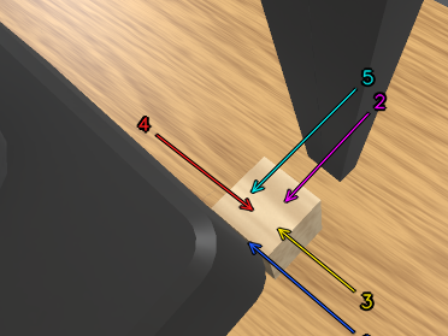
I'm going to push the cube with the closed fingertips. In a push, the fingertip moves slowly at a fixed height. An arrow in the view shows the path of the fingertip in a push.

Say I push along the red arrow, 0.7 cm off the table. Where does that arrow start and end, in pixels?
From (156, 135) to (251, 209)

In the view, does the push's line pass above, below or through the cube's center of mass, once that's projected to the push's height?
Through it

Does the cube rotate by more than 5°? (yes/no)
no
